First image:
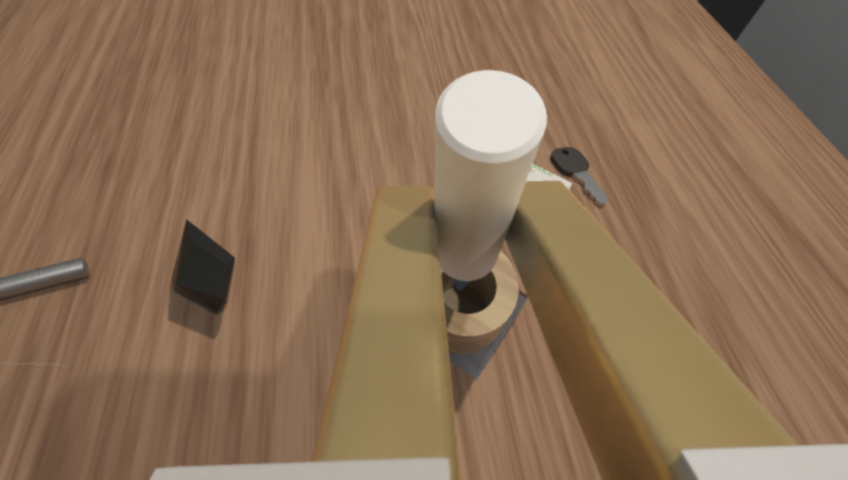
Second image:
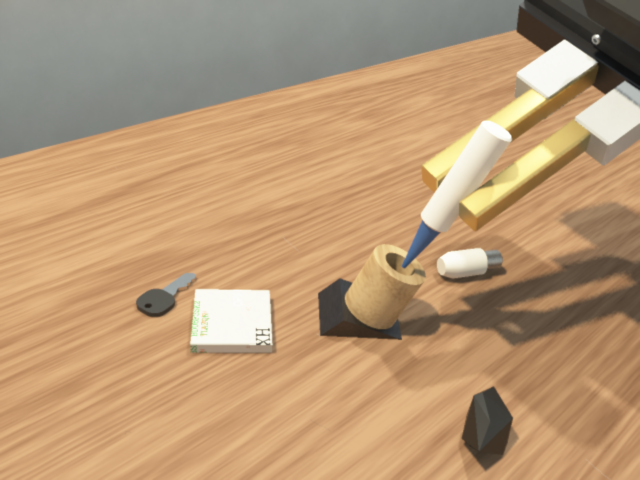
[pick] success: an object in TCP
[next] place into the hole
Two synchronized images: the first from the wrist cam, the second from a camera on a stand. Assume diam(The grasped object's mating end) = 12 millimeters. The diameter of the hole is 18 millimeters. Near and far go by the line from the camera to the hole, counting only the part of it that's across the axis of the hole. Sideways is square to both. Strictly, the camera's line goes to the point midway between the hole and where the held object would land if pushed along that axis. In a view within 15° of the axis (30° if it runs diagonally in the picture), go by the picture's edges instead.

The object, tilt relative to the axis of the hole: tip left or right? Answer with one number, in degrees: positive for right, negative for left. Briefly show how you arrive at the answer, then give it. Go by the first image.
Tip at (459, 286)
50 mm back along its center line: (471, 220)
If it were straight, that would be at (471, 220)
The difference has a component of 0.3 px left
At about 4.69 px/mm, that's 0.3 / 4.69 = 0.1 mm
Its rear end leans asin(0.1 / 50) = 0° that way
Answer: 0
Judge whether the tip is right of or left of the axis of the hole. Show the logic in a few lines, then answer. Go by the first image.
Tip at (459, 286), hole at (467, 285)
Gap along the axis ≈ 0.2 mm
Pushed straight in, it lands at (459, 286)
Its miss has a component of 7.8 px left
Scale that way ≈ 3.25 px/mm
Offset = 7.8 / 3.25 = 2.4 mm
Answer: left
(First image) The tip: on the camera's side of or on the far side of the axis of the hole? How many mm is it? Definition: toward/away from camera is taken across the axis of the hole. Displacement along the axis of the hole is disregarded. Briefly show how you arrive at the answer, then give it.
The first image: tip at (459, 286), hole at (467, 285)
The second image: tip at (403, 266), hole at (400, 263)
Let g be the gap along the axis, d the offset away from the first image's camera, and s the offset to the right in the first image
s ≈ -2.4 mm
In the first image it looks -0.9 mm out along the axis: 0.29 g + 0.96 d + 0.03 s = -0.9
In the second image it looks -0.3 mm out along the axis: 0.88 g - 0.36 d + 0.32 s = -0.3
Solving: g = 0.2 mm, d = -0.9 mm
Answer: 0.9 mm to the camera's side
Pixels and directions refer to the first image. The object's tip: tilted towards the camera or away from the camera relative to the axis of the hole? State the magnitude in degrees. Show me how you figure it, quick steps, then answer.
If it were straight, the object would be seen about 17° from end-on
It's seen about 17° from end-on
Its rear end leans 17 - 17 = 0°
Answer: 0°
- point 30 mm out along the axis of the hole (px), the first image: (475, 251)
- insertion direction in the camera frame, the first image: [0.02, 0.37, 0.93]
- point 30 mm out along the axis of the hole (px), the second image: (429, 221)
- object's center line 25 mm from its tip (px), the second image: (427, 231)
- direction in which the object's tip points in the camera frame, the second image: [-0.43, 0.75, 0.50]
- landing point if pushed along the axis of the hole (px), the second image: (403, 267)
